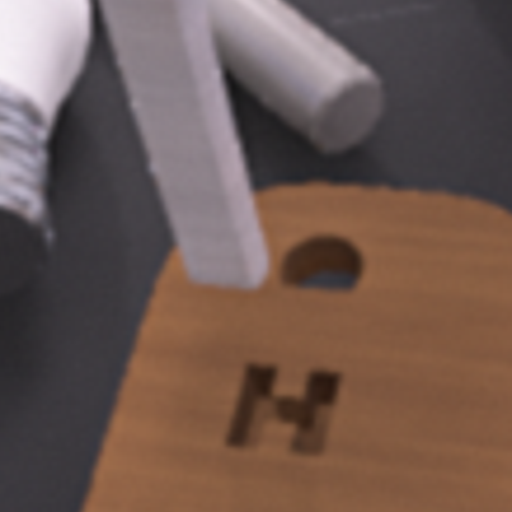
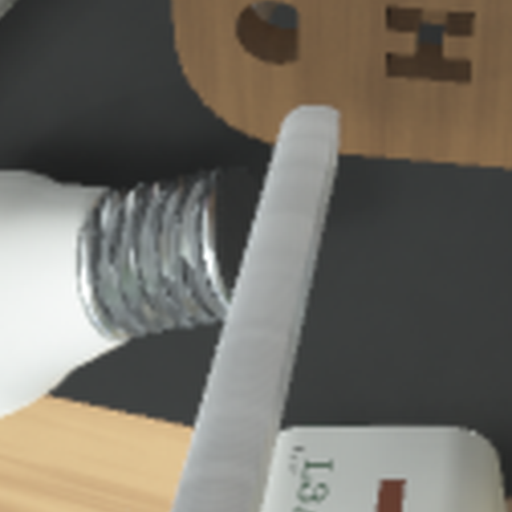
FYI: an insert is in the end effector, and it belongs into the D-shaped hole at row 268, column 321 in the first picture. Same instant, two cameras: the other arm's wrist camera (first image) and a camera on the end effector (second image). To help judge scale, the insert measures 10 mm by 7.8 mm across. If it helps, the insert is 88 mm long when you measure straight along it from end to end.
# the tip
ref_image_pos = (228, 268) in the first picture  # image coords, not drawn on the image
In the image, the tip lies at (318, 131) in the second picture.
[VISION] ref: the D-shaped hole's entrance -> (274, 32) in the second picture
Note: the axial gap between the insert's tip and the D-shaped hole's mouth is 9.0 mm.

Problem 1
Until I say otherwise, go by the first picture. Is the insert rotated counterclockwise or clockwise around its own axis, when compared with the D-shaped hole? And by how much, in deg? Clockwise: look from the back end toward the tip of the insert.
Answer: Clockwise, 2°
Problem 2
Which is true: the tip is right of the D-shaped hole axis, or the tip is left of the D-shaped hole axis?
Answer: Left
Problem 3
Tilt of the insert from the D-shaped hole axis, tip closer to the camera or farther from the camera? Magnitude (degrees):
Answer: Farther, 1°
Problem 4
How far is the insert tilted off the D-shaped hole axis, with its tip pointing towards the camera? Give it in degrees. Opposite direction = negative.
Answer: -1
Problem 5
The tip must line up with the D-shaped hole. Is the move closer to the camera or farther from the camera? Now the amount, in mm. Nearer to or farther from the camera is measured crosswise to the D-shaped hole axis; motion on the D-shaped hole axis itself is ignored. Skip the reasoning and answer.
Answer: Farther, 3 mm
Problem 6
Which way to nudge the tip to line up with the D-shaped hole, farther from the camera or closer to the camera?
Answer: Farther
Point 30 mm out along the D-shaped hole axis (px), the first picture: (287, 109)
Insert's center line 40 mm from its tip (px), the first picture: (162, 41)
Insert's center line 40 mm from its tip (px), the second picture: (251, 405)
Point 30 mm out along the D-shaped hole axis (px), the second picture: (214, 197)
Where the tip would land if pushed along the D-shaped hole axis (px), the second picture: (330, 87)
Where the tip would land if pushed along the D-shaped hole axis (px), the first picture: (241, 311)
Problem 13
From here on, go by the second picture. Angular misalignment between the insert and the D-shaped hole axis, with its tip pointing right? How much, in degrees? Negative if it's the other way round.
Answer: -1
